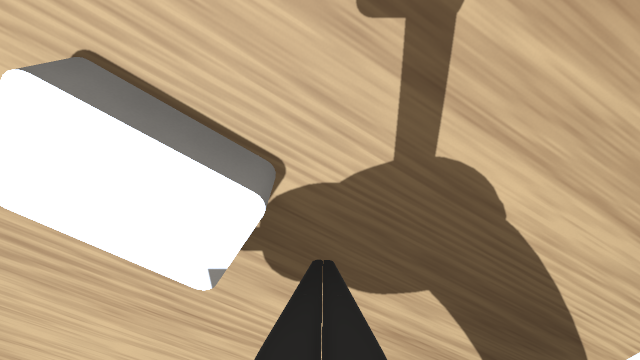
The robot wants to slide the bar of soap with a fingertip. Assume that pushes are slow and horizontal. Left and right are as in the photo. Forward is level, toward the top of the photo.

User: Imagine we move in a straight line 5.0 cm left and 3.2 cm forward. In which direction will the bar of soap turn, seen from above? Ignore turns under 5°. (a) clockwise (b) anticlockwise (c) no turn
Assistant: c

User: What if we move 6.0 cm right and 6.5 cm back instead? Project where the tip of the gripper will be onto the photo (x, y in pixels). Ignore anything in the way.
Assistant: (436, 357)
